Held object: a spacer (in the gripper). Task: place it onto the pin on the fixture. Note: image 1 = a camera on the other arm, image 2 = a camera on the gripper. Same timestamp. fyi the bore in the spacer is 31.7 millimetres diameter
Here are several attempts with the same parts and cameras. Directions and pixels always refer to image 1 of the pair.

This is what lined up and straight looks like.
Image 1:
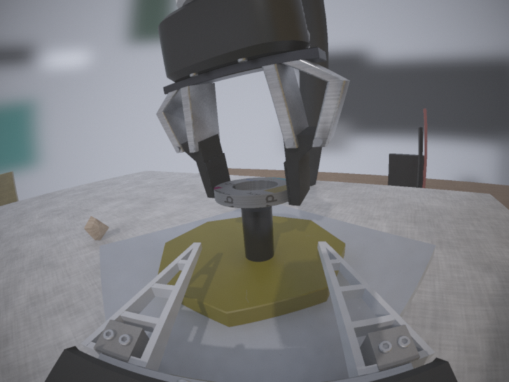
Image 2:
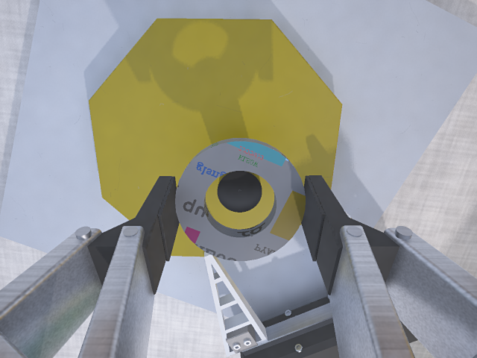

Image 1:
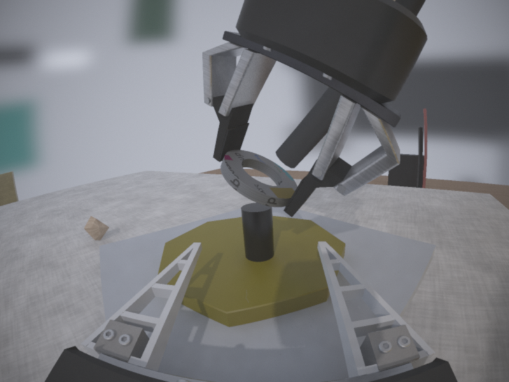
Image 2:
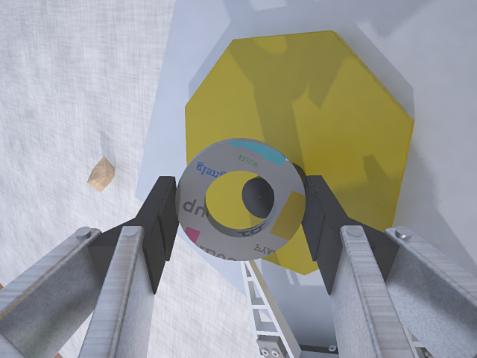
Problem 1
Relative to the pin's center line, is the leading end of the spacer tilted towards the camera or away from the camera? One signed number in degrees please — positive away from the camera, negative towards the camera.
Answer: 19
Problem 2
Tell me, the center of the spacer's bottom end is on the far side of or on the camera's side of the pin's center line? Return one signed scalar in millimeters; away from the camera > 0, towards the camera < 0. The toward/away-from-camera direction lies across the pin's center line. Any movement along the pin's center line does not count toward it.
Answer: 5.2
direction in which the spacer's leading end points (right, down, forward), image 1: [-0.42, 0.78, 0.46]
